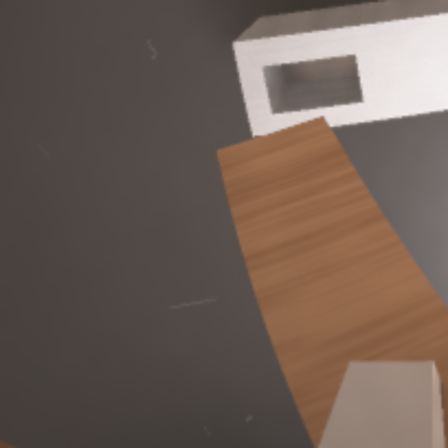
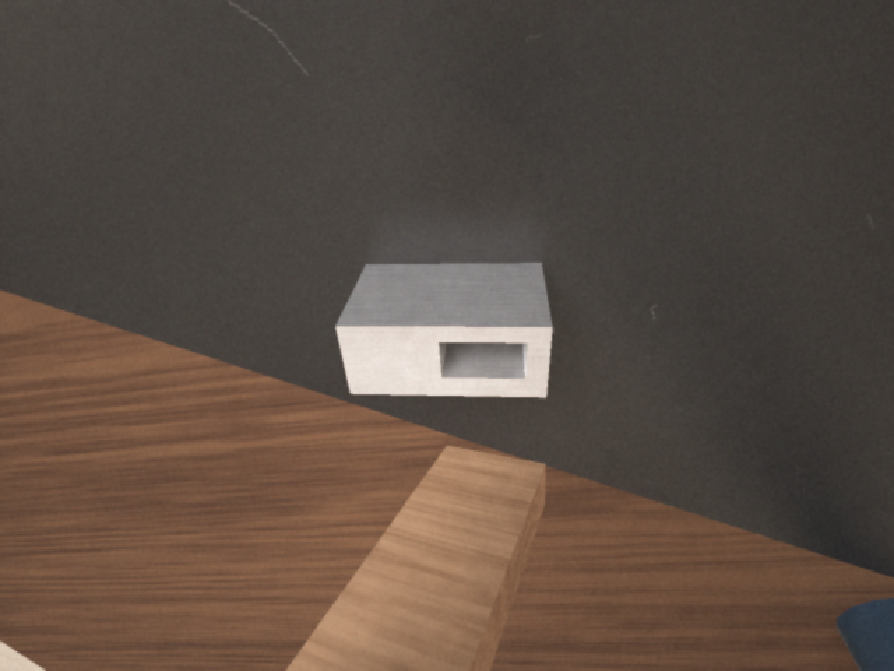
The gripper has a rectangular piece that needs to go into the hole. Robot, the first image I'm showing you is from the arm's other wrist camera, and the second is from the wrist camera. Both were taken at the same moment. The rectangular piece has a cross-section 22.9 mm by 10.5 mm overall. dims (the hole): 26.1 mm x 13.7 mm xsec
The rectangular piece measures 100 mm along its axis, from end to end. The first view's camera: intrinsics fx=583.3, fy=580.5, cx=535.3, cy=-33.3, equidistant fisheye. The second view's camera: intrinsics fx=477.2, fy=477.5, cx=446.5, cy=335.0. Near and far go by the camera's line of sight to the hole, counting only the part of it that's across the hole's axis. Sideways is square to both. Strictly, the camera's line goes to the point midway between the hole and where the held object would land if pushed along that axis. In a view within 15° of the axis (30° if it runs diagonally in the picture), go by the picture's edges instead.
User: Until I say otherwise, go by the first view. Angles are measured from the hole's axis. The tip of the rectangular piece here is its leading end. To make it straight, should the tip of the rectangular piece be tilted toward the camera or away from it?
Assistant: The tip should be tilted 3° away from the camera.
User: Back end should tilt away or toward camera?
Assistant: toward
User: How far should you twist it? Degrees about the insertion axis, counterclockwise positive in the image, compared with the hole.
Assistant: -4
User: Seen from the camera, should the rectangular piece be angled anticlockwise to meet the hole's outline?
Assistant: No
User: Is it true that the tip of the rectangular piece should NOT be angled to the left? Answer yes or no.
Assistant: yes
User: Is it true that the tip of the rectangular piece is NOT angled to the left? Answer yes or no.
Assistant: no
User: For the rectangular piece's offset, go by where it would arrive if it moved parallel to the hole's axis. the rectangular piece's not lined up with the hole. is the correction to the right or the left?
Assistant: to the right
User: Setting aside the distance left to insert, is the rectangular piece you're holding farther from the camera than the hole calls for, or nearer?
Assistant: Farther
